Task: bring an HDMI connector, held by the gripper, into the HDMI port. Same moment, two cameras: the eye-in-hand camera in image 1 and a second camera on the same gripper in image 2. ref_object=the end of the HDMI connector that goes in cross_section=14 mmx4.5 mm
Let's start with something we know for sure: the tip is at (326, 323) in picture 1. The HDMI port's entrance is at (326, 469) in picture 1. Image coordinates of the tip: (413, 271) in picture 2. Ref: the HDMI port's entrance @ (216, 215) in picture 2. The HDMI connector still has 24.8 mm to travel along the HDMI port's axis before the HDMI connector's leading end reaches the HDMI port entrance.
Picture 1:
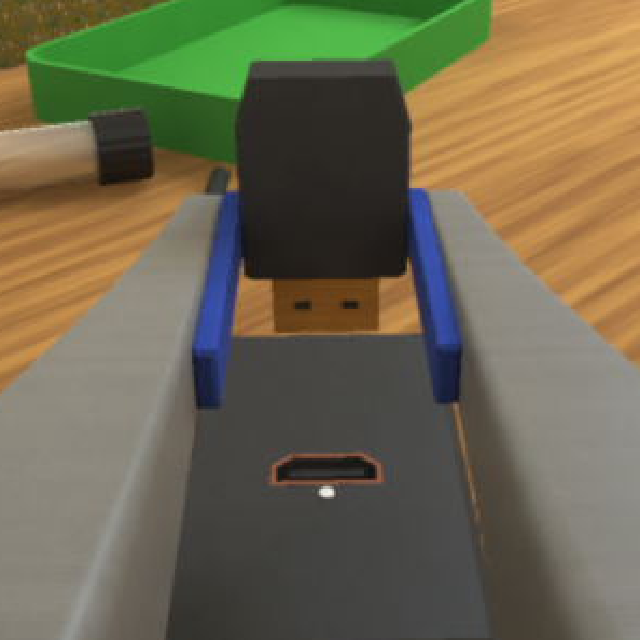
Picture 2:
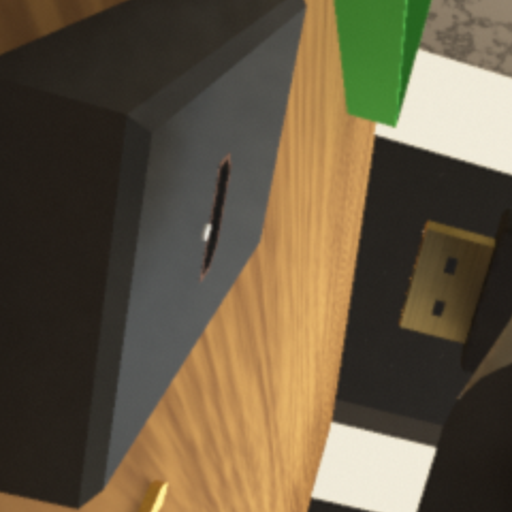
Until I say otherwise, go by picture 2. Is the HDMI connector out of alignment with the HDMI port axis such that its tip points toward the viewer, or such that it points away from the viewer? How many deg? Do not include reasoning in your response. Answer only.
Away, 0.1°

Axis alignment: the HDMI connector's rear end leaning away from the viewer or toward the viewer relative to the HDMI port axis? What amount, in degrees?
Toward, 0.1°

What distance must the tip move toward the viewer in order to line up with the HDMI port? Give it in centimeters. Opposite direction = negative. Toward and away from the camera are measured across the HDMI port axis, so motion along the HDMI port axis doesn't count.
+0.02

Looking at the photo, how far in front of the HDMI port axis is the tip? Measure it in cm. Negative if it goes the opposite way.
-0.02

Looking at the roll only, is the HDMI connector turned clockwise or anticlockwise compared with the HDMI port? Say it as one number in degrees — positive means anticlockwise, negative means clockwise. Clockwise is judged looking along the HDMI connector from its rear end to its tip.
0.0
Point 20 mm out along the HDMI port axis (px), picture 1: (324, 354)
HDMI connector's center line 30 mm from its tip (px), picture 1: (322, 112)
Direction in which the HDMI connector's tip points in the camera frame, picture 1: [0.01, 0.89, 0.45]
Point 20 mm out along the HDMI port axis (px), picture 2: (376, 258)
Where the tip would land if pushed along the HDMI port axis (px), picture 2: (216, 217)
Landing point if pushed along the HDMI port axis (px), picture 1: (328, 468)
